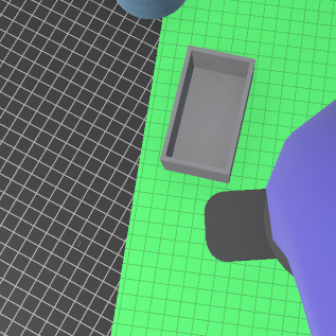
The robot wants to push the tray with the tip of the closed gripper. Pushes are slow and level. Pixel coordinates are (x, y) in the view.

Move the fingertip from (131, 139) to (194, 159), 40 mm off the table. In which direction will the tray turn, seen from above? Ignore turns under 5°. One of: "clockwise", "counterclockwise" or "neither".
counterclockwise
